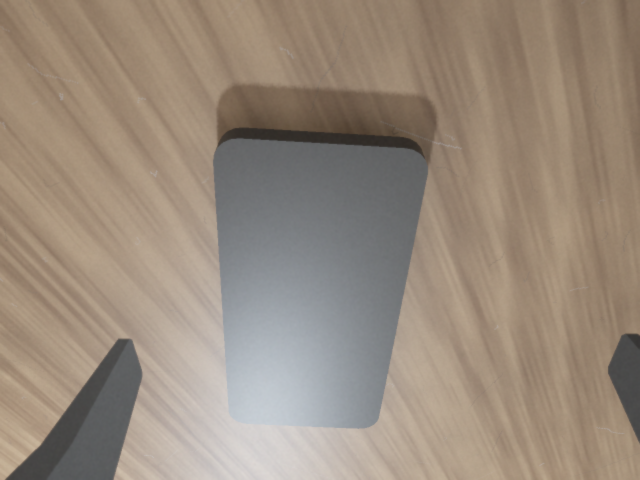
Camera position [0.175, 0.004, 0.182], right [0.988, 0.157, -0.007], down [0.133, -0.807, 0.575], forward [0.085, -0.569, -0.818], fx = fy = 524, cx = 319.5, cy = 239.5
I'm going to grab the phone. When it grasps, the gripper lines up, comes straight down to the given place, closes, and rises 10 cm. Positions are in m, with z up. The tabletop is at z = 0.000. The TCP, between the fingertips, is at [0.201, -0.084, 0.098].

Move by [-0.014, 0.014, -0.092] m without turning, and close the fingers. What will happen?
A finger catches its edge, and pushes it aside.

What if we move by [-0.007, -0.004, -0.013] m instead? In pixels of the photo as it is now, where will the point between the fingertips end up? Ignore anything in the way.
[339, 323]

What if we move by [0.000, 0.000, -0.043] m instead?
[362, 244]

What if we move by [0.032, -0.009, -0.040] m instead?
[461, 287]

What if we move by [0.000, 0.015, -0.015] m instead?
[382, 261]

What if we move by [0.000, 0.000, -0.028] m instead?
[366, 275]

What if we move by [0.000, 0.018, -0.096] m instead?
[364, 118]
